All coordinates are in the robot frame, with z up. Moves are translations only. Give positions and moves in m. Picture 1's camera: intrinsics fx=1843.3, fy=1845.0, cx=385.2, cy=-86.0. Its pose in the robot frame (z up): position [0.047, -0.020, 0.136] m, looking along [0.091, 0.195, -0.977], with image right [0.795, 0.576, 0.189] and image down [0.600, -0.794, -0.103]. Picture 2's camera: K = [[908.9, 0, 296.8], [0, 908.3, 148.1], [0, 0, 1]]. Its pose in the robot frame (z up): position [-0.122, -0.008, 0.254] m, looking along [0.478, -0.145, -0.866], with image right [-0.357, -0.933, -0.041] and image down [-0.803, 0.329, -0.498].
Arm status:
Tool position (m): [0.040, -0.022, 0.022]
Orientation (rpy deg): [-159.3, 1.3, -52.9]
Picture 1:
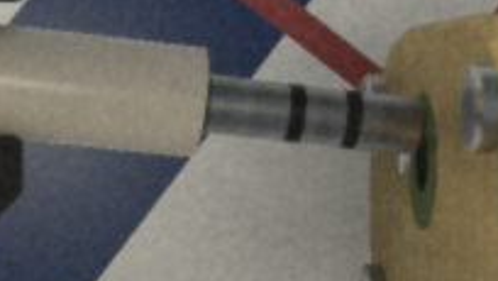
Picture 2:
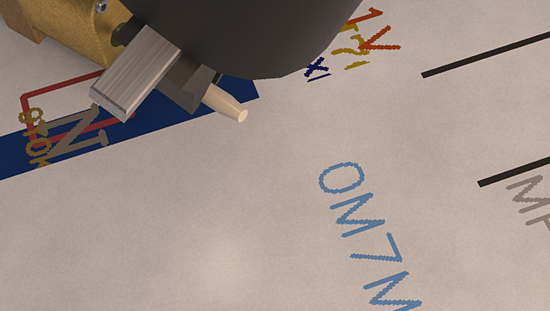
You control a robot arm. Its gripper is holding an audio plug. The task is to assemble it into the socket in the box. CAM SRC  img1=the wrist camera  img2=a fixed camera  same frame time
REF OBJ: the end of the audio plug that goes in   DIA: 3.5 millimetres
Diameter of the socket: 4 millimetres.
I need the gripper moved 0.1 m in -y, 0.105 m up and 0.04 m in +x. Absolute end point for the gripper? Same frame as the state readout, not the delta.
[0.080, -0.122, 0.127]

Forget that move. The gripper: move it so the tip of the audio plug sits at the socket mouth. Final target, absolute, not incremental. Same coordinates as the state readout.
[0.042, -0.023, 0.018]

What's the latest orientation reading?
[-159.3, 1.3, -52.9]
